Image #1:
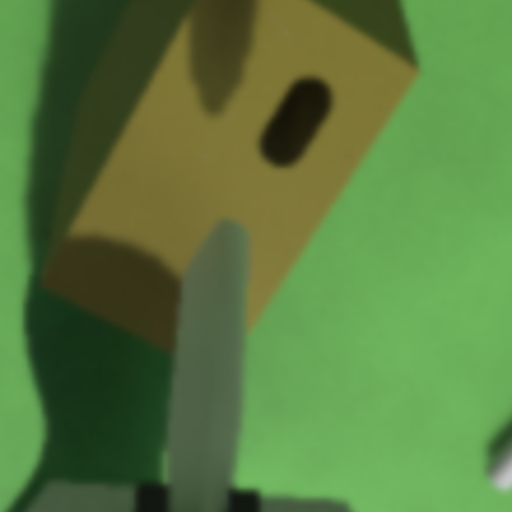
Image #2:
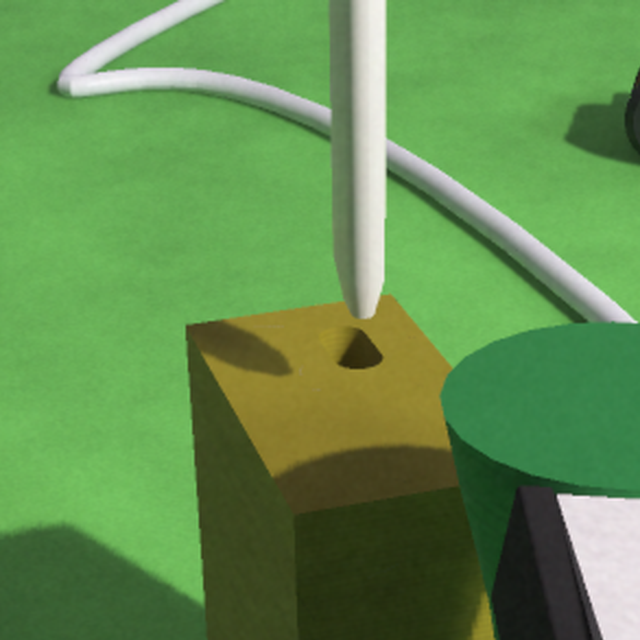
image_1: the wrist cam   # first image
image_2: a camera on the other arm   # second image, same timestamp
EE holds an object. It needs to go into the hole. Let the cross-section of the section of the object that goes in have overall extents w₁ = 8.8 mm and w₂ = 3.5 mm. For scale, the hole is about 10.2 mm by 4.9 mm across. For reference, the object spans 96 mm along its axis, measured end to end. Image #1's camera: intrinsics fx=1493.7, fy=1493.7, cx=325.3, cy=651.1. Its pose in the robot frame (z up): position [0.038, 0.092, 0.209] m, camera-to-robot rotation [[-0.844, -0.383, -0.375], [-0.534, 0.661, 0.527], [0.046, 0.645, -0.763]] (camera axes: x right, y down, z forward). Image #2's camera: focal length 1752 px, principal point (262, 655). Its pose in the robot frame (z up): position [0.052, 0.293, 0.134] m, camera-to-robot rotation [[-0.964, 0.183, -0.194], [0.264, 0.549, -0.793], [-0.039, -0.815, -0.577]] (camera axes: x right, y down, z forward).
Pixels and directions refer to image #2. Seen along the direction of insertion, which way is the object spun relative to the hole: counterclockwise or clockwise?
It's spun clockwise.
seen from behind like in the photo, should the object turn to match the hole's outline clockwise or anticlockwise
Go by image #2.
anticlockwise
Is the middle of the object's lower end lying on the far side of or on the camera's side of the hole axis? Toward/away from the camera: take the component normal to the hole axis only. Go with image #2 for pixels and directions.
camera's side
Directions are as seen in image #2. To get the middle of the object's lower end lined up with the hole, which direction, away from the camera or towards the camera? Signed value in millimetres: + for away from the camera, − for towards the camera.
+12
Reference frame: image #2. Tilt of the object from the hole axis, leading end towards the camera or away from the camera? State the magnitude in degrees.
away, 2°
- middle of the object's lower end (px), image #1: (217, 240)
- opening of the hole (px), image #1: (295, 122)
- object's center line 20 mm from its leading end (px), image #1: (210, 340)
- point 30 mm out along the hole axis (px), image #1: (306, 252)
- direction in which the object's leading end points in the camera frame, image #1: [-0.02, -0.66, 0.75]
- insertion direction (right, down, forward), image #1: [-0.05, -0.65, 0.76]
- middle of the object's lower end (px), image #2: (358, 306)
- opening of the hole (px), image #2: (350, 347)
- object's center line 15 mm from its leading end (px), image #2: (357, 148)
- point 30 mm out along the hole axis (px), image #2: (346, 44)
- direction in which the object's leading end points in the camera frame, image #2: [0.04, 0.80, 0.60]
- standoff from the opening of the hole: 10 mm
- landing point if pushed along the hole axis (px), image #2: (359, 400)
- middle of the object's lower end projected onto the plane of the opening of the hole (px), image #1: (217, 200)
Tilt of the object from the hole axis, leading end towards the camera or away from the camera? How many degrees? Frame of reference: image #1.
towards, 1°
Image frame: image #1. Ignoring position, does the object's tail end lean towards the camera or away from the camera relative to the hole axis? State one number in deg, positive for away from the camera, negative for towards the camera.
+1
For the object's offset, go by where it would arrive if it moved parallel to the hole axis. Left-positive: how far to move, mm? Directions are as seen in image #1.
-8 mm
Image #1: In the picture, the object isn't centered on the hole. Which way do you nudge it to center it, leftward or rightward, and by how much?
Rightward, 8 mm
